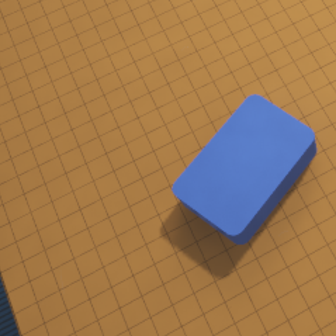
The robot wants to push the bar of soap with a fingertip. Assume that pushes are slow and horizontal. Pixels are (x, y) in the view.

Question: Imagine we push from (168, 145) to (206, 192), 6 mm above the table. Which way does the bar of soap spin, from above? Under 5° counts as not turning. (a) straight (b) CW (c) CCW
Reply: c
